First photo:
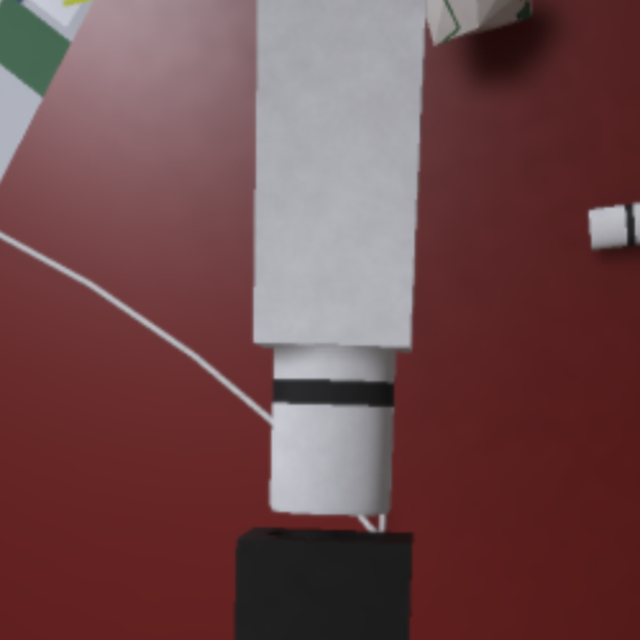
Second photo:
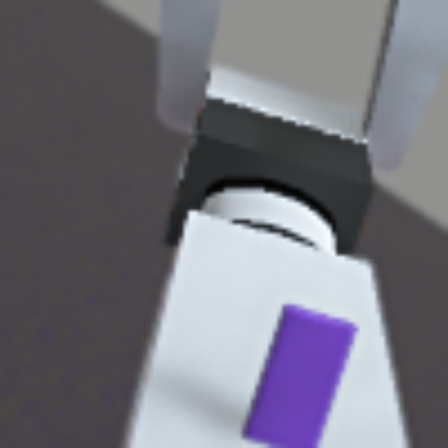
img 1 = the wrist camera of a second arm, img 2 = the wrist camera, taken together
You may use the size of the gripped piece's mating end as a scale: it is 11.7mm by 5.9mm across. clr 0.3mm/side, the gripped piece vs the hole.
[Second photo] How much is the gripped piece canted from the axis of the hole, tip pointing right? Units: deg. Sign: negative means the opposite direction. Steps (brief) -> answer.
Tip at (268, 224)
30 mm back along its center line: (263, 344)
If it were straight, that would be at (263, 344)
The difference has a component of 0.0 px left
At about 14.54 px/mm, that's 0.0 / 14.54 = 0.0 mm
Its back end leans asin(0.0 / 30) = 0° that way
Final answer: 0
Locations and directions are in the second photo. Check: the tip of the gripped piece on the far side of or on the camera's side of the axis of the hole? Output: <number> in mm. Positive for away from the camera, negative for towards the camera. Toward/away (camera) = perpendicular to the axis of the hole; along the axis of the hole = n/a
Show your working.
The second photo: tip at (268, 224), hole at (268, 215)
The first photo: tip at (329, 512), hole at (329, 535)
Let g be the gap along the axis, d the offset away from the second photo's camera, and s the offset to the right in the second photo
s ≈ 0.0 mm
In the second photo it looks 0.8 mm out along the axis: 0.27 g + 0.96 d = 0.8
In the first photo it looks 2.2 mm out along the axis: 0.99 g + 0.11 d - 0.02 s = 2.2
Solving: g = 2.2 mm, d = 0.2 mm
Final answer: 0.2
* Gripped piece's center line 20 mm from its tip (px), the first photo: (336, 303)
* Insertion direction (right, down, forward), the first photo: [-0.03, 1.00, 0.06]
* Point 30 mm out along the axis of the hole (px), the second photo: (264, 330)
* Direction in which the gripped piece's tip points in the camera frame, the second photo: [-0.01, -0.15, 0.99]
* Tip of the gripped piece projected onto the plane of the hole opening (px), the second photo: (268, 217)
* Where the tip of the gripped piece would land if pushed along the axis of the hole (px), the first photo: (329, 535)
